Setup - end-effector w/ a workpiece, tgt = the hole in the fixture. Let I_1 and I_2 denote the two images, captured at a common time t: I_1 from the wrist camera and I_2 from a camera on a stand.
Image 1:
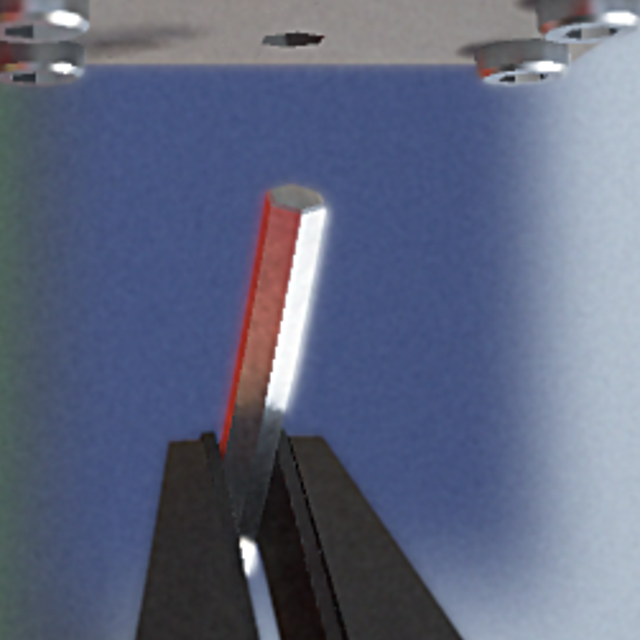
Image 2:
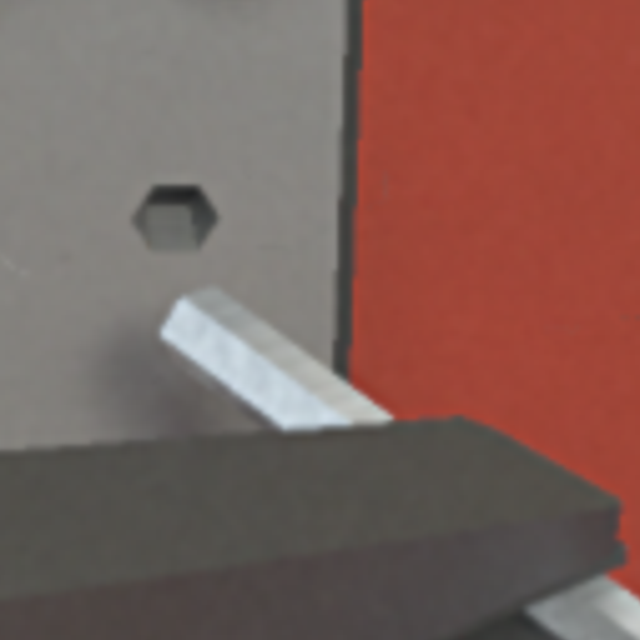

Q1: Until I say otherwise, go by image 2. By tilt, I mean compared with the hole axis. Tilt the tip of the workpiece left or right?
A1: Right
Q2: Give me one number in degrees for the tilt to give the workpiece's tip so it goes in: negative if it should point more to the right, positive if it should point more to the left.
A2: -33°
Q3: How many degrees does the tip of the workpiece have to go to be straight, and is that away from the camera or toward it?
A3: 12°, away from the camera
